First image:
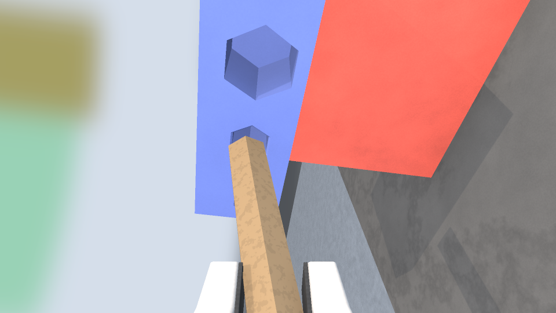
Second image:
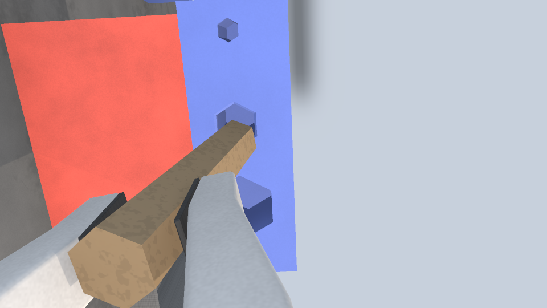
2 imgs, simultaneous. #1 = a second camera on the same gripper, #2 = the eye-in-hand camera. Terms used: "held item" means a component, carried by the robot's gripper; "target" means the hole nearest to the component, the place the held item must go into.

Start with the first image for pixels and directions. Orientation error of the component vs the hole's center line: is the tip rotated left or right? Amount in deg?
10 degrees left

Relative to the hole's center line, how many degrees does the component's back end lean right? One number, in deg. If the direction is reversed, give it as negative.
10

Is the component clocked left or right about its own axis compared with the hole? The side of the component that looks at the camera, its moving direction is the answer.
Left

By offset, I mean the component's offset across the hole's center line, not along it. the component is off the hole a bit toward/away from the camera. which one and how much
toward, 4.3 mm

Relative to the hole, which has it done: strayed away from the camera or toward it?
toward
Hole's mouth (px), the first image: (249, 144)
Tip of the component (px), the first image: (246, 151)
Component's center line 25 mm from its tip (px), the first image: (252, 187)
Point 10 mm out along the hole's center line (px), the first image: (248, 155)
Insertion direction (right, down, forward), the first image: [0.01, -0.62, 0.79]
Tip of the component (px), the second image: (236, 140)
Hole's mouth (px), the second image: (235, 125)
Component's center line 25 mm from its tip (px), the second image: (220, 156)
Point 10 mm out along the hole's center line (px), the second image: (233, 130)
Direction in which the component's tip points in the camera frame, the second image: [0.17, -0.30, 0.94]
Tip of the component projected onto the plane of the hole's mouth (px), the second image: (239, 133)
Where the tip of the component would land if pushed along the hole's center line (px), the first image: (247, 137)

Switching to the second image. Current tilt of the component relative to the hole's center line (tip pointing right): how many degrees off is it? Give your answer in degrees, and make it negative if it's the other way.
10
